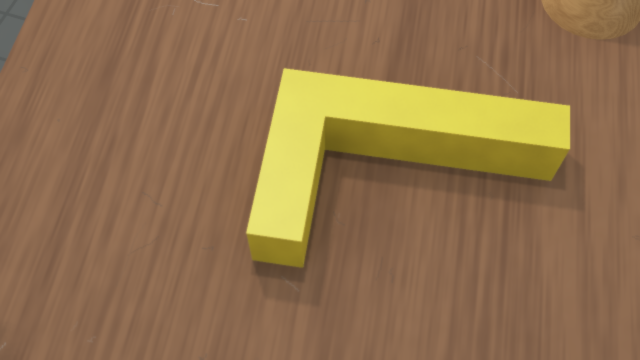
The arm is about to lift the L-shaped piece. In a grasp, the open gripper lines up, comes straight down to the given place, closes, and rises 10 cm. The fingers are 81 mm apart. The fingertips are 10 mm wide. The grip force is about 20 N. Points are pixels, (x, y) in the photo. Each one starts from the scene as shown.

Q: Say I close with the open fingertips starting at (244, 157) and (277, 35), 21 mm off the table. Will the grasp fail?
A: Yes

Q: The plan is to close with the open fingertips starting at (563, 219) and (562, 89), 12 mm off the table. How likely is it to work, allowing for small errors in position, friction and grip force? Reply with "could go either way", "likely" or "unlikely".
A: could go either way

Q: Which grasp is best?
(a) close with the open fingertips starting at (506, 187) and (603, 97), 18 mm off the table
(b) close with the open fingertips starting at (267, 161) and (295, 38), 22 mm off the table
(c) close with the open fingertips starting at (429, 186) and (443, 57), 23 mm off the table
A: (c)

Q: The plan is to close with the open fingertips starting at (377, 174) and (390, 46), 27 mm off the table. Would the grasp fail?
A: No

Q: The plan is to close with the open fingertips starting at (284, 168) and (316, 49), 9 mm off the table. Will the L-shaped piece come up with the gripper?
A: No
